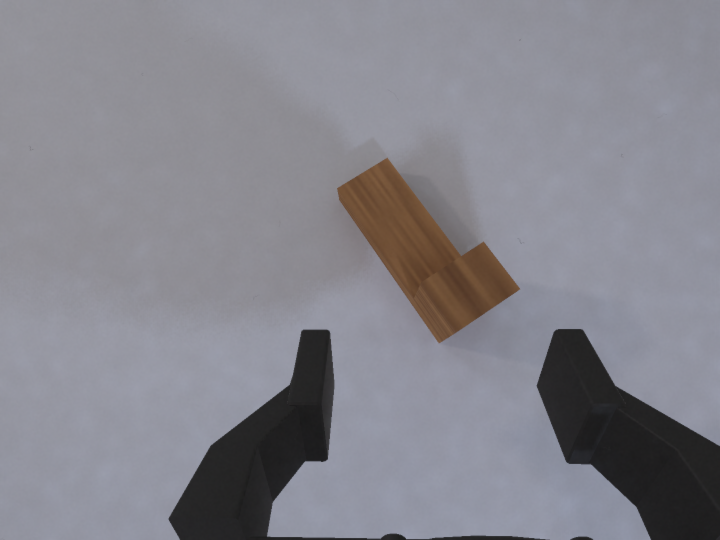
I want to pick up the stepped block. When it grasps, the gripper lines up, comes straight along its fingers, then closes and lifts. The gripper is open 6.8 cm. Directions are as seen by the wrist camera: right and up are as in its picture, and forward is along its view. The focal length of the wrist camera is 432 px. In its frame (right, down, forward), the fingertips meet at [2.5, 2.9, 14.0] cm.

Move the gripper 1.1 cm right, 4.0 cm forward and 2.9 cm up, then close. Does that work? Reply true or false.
true
